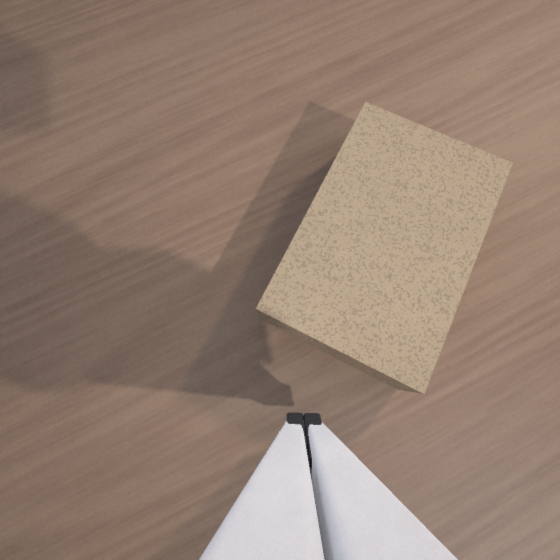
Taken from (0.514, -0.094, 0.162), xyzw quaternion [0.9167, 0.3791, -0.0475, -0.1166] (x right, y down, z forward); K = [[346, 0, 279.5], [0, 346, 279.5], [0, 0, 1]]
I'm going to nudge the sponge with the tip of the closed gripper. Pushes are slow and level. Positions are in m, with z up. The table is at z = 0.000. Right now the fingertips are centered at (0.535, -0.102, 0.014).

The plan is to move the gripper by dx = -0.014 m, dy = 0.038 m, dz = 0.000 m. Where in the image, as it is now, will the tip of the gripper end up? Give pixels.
(341, 330)

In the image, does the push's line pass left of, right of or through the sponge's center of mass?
Through it

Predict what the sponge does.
It slides along with almost no turn.

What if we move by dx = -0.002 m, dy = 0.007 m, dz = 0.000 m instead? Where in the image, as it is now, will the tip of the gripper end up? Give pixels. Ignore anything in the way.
(309, 404)
